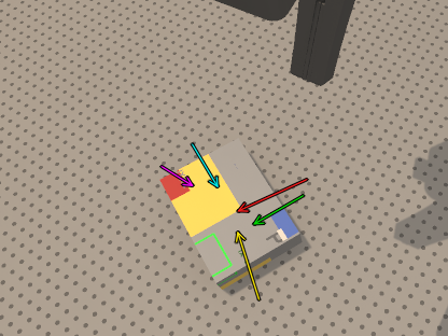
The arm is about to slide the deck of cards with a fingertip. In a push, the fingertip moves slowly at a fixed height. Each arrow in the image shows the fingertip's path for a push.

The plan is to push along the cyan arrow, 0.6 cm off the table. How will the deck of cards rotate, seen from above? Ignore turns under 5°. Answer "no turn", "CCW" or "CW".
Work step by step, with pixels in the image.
The push goes from [192, 144] to [217, 186].
In the image, it goes mostly down.
The center of mass is at [230, 210].
The push's line passes through the center of mass.
Pushing down, through the center of mass, slides it with almost no turn.
Answer: no turn
